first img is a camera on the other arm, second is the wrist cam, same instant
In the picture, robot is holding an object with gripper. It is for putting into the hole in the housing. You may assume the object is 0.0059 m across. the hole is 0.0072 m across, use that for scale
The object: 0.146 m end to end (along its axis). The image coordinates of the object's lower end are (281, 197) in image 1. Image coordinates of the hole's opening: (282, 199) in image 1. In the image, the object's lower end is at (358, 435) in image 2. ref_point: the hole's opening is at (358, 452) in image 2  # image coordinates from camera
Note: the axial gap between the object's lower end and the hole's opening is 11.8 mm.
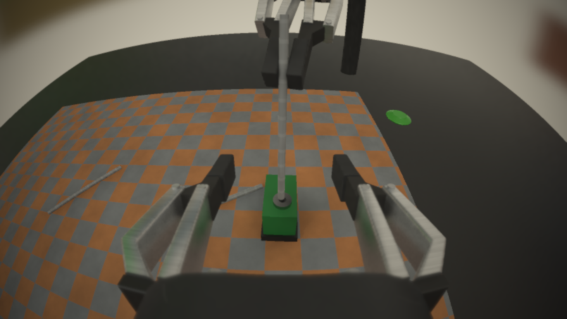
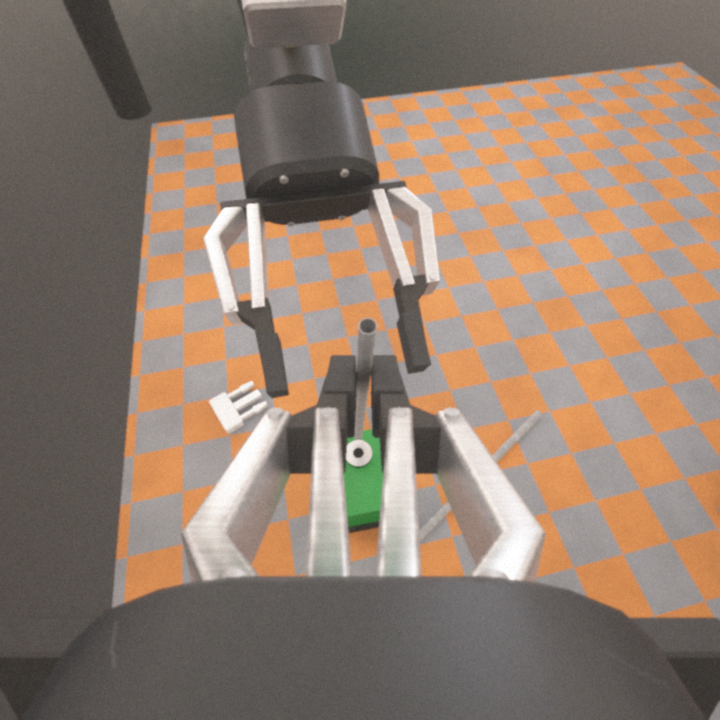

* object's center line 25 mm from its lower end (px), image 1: (281, 174)
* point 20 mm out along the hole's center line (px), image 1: (282, 185)
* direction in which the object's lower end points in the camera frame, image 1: [-0.02, 0.84, 0.54]
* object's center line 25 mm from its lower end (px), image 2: (358, 425)
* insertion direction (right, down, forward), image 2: [0.00, 0.53, 0.85]
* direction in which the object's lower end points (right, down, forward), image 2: [-0.03, 0.39, 0.92]
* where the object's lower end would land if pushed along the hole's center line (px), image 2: (358, 441)
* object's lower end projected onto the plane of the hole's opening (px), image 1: (280, 205)

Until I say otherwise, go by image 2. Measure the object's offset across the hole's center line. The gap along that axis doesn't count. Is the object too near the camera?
No

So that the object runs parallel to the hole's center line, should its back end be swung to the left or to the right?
left

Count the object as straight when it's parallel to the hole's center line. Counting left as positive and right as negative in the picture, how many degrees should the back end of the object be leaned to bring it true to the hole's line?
1.6°

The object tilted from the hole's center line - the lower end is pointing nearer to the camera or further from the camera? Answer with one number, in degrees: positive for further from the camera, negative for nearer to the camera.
8.8

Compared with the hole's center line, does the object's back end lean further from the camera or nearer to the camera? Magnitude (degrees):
nearer, 8.8°

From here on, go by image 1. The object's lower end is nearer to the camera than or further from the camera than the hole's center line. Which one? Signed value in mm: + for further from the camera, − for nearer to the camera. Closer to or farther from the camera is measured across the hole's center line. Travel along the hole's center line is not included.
-7.4

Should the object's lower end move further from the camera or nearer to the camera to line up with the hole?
further
